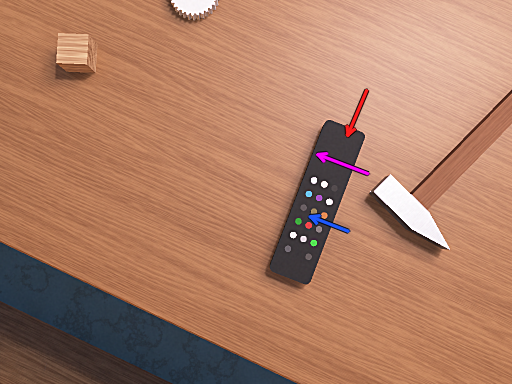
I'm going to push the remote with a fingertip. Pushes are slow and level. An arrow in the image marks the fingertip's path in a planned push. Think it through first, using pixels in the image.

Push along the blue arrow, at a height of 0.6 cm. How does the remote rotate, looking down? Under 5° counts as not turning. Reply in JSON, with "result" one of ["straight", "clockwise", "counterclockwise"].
Center of mass: [316, 201]
Path: [348, 231] to [310, 216]
Looking along the push, its line passes 1.8 cm left of the center of mass.
Pushing on the left turns it clockwise.
Answer: {"result": "clockwise"}
